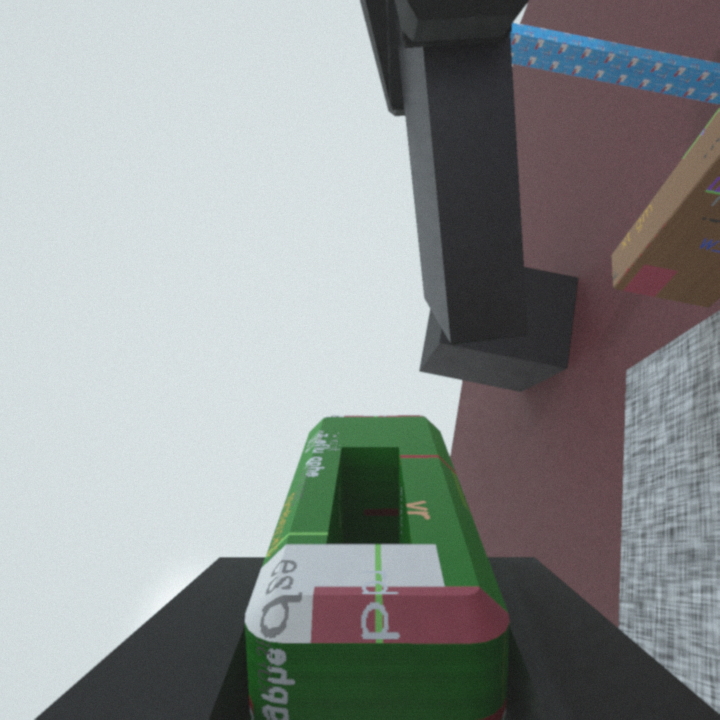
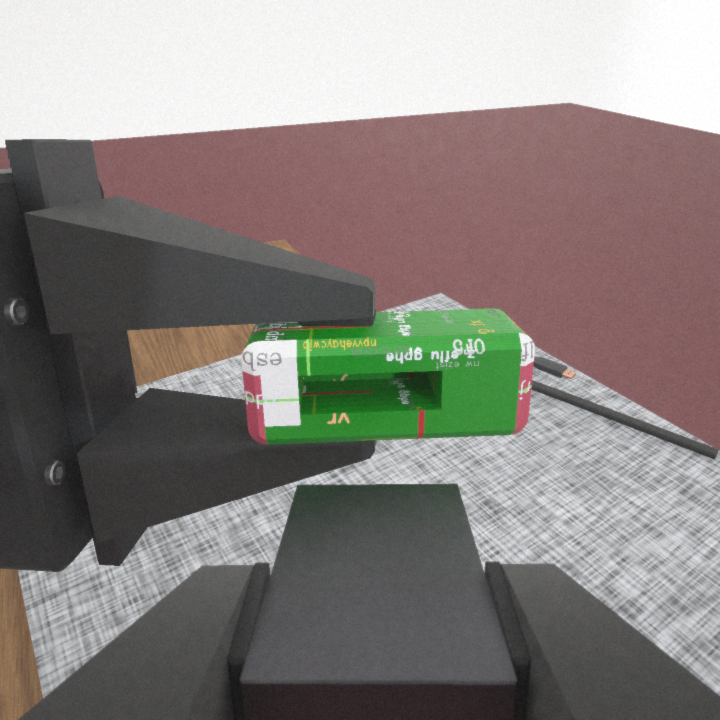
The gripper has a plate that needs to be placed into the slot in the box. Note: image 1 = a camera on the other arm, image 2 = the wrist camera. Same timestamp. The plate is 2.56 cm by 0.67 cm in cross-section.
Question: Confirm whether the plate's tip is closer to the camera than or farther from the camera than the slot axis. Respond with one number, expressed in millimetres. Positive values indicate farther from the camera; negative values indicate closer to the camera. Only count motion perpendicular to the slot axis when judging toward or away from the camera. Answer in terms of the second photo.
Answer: 10.5
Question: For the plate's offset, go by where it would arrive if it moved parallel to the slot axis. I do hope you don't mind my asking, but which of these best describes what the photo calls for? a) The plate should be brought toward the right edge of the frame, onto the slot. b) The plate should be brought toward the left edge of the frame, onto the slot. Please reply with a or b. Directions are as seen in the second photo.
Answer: a
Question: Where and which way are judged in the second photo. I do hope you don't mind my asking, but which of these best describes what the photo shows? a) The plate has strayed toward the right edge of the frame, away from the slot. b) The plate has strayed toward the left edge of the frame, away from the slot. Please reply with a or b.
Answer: b
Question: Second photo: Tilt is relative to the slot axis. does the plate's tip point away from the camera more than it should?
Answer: yes
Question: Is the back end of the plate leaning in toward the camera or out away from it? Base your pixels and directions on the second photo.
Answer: toward
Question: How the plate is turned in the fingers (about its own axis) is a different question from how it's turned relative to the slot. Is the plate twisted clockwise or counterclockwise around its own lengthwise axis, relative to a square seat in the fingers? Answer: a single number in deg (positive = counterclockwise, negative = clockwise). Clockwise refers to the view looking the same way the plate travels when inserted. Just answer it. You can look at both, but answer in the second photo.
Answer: 0
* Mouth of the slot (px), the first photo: (369, 486)
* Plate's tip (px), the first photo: (465, 314)
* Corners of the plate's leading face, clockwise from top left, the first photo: (424, 299), (475, 293), (528, 335), (450, 345)
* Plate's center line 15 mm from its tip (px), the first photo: (453, 169)
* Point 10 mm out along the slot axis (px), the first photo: (368, 402)
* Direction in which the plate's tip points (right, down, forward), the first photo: [0.13, 0.96, 0.25]
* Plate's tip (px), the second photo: (377, 502)
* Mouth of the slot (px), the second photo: (370, 392)
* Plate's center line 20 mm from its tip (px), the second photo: (377, 578)
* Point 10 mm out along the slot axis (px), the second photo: (374, 416)
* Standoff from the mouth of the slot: 19.8 mm
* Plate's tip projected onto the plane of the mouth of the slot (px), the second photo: (369, 443)
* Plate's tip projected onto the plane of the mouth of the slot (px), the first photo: (462, 486)
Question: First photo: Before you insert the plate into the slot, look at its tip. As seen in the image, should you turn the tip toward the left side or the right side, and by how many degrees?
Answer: The left side, 6 degrees
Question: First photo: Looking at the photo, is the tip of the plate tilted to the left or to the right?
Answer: To the right.
